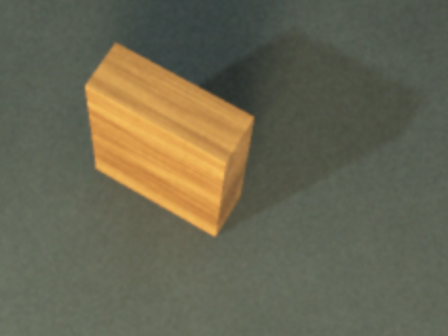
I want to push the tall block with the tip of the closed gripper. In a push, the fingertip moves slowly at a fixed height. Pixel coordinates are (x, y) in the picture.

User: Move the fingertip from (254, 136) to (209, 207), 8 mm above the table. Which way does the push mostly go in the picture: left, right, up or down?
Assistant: down

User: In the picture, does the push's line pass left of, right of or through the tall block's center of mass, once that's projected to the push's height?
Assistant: Right of it

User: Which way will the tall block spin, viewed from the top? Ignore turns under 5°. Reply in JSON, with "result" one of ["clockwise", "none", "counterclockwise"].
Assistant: {"result": "clockwise"}
